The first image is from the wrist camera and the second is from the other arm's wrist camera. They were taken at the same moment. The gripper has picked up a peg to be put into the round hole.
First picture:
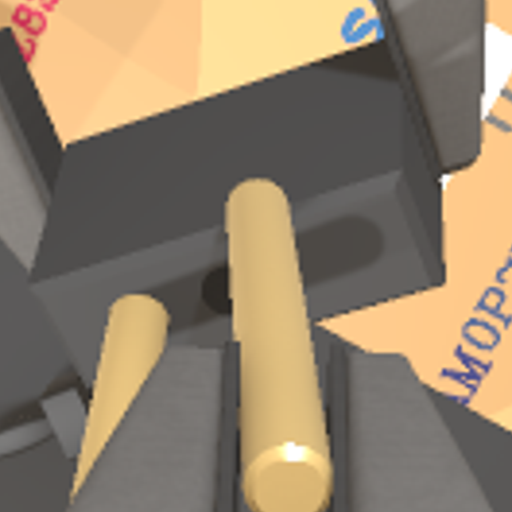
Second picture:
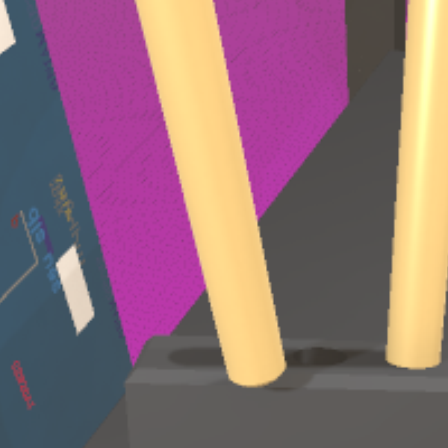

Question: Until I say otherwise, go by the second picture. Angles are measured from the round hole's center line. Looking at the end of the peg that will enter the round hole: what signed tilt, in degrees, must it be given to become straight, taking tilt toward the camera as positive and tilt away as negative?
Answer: 11°
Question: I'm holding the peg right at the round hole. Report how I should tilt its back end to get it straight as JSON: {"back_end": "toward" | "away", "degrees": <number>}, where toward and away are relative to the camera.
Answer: {"back_end": "away", "degrees": 11}
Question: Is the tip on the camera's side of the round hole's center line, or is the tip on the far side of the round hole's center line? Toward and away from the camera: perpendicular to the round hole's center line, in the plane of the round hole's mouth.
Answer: Camera's side
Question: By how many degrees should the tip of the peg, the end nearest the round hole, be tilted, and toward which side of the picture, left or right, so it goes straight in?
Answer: 10° to the left
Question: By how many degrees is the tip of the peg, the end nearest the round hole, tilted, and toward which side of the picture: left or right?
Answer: 10° to the right
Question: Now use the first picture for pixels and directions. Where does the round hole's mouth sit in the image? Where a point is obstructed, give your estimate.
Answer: (231, 291)
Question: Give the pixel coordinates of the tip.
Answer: (257, 207)
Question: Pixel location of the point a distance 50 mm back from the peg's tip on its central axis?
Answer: (278, 397)
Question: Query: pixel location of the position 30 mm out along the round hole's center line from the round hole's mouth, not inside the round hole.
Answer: (210, 464)
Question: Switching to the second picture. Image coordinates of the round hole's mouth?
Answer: (320, 356)
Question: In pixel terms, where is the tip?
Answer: (258, 375)
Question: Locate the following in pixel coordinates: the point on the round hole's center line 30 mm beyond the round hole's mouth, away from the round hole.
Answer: (327, 85)
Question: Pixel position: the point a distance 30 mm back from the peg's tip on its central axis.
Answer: (196, 96)
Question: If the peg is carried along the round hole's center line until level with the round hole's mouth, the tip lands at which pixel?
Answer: (258, 381)
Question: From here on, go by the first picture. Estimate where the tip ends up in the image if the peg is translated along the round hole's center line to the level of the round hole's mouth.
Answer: (257, 203)
